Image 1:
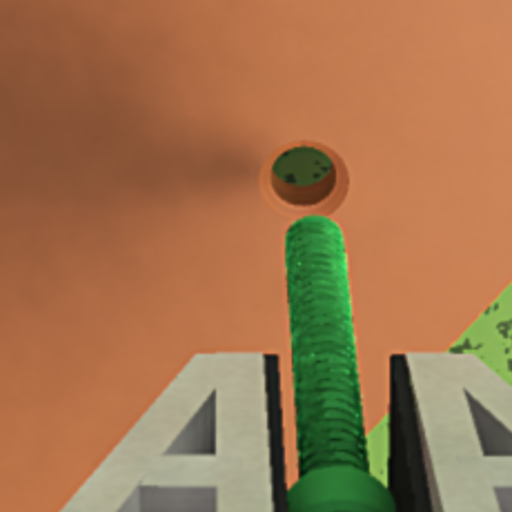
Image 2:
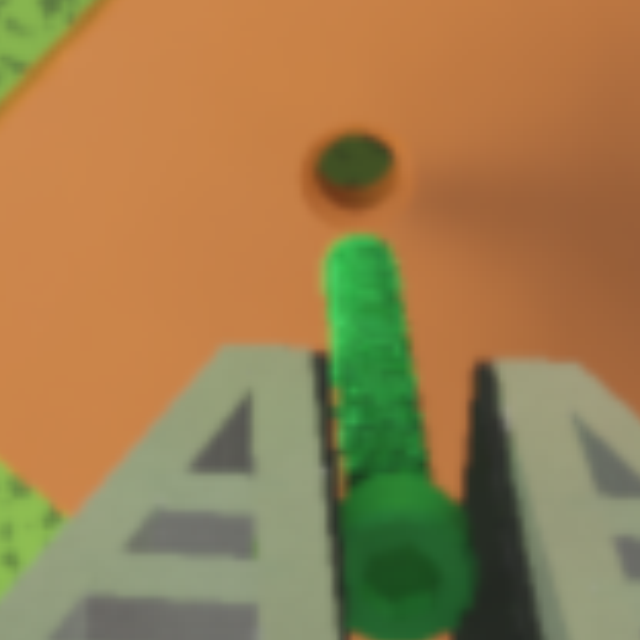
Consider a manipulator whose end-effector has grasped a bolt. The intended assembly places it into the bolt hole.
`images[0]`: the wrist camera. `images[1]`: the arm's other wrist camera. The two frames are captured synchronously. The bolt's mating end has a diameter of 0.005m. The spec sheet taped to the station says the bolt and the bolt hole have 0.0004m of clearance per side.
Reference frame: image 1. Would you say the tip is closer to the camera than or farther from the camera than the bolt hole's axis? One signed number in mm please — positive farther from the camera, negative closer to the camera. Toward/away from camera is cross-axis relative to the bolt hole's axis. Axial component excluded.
-1
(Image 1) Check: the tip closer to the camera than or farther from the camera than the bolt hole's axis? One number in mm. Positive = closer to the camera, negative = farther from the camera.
1
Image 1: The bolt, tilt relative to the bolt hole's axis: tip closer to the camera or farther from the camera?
closer
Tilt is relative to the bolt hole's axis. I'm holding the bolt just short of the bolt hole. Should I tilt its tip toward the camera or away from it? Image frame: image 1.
Away from the camera.
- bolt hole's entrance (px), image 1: [303, 181]
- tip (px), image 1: [313, 239]
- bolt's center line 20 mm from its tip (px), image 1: [326, 382]
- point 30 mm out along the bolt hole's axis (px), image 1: [320, 369]
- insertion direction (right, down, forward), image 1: [0.01, -0.30, 0.95]
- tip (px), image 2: [360, 266]
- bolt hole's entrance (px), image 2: [358, 178]
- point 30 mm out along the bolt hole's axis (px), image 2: [383, 392]
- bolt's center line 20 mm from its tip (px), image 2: [379, 410]
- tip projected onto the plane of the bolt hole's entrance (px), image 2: [352, 189]
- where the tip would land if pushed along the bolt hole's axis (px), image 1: [307, 173]
